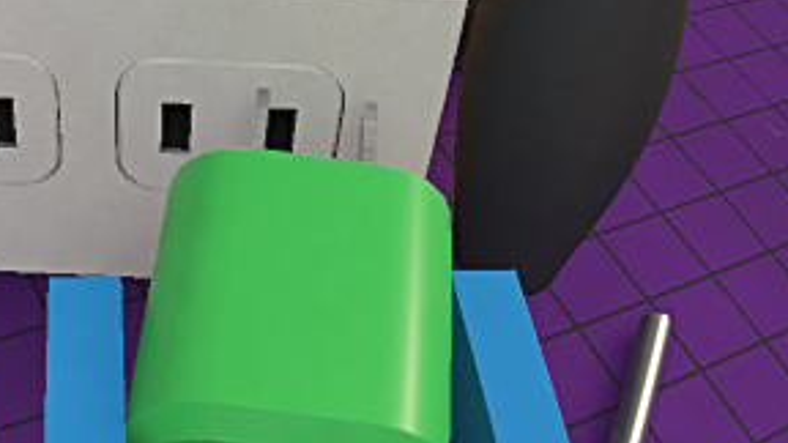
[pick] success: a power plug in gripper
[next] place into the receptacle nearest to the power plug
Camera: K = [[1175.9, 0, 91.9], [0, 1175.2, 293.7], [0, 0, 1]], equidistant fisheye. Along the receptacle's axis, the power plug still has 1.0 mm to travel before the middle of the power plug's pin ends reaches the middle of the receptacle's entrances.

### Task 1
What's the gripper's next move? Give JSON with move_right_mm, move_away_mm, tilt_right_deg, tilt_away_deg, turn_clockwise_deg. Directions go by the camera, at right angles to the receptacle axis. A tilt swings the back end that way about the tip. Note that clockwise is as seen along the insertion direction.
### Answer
{"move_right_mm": -10.6, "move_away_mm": 3.7, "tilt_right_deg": 6, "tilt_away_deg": -3, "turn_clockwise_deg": 0}
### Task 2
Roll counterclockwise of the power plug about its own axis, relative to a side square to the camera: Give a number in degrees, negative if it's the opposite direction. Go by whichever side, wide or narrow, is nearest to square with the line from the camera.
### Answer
-3
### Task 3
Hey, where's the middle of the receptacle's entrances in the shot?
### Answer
(227, 131)
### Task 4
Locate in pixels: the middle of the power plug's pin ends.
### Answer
(315, 111)
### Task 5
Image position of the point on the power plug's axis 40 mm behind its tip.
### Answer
(288, 398)
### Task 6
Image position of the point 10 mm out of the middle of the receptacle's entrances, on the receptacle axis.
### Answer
(227, 189)
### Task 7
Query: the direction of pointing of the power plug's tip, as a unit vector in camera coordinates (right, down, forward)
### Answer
[0.18, -0.80, 0.57]
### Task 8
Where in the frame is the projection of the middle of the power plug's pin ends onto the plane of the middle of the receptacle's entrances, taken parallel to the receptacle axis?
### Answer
(314, 105)
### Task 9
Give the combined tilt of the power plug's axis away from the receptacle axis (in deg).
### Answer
7°
